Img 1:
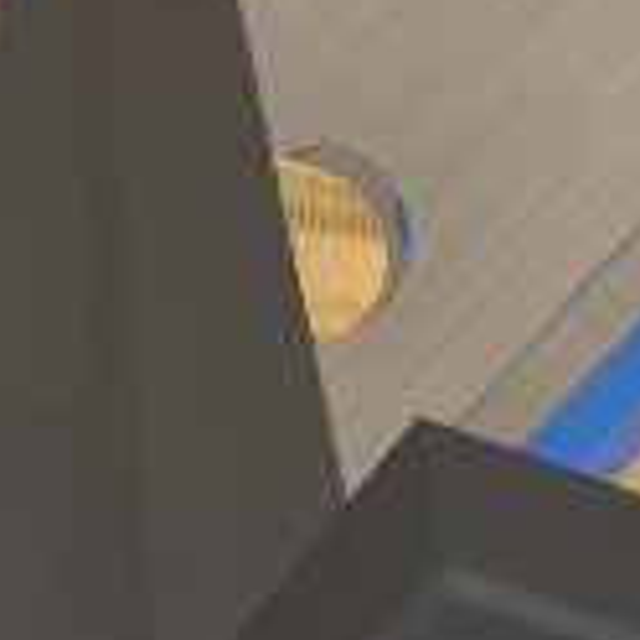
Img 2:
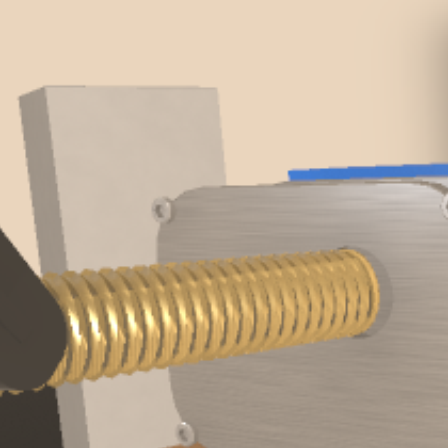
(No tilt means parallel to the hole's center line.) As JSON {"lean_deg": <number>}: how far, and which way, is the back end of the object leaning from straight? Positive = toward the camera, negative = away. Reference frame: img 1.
{"lean_deg": 14}
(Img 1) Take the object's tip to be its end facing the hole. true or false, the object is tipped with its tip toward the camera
false
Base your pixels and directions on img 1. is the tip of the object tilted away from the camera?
yes
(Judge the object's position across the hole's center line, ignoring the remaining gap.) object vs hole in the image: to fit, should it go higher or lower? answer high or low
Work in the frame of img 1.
high
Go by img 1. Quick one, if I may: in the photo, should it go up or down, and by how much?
Up, 2.0 mm
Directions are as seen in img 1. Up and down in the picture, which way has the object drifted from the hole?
Down
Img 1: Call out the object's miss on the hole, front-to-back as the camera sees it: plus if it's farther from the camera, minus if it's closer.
+1.3 mm
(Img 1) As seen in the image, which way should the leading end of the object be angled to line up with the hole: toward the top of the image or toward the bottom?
top
